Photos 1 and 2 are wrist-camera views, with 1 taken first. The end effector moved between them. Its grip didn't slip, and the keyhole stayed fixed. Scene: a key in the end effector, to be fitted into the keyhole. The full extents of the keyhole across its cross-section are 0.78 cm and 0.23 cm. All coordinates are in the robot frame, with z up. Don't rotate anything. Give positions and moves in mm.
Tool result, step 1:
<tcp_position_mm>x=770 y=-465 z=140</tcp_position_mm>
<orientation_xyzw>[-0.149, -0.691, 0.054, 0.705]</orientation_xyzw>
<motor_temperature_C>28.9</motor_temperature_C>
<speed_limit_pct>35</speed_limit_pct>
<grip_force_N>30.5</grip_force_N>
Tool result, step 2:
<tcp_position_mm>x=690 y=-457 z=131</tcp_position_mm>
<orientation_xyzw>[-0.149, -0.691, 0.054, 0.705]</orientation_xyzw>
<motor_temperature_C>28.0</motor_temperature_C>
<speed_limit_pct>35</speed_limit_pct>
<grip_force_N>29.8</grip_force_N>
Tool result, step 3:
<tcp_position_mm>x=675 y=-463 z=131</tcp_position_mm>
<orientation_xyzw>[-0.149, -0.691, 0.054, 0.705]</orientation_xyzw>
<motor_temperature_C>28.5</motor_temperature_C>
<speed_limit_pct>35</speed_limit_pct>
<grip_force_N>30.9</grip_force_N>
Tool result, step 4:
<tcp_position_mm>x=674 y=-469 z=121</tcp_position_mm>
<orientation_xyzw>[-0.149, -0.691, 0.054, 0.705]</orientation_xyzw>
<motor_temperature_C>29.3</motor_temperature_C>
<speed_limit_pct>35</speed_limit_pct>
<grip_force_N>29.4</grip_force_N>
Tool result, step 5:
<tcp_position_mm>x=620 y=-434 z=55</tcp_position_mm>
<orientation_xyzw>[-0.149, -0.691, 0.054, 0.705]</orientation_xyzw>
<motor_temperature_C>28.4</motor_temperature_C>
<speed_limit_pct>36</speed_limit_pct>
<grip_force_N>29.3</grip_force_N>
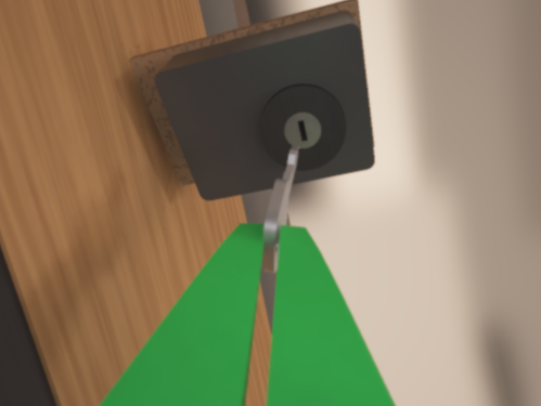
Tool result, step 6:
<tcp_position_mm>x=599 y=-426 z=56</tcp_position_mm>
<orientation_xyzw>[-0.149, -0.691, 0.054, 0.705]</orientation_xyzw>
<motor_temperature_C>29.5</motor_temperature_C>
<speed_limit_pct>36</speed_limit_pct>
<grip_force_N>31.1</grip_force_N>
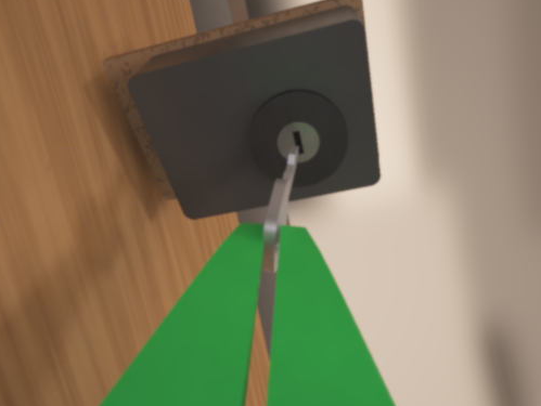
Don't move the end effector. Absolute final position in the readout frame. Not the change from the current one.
x=599 y=-426 z=56
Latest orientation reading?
[-0.149, -0.691, 0.054, 0.705]
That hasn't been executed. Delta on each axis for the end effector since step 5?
x=-21 y=8 z=1
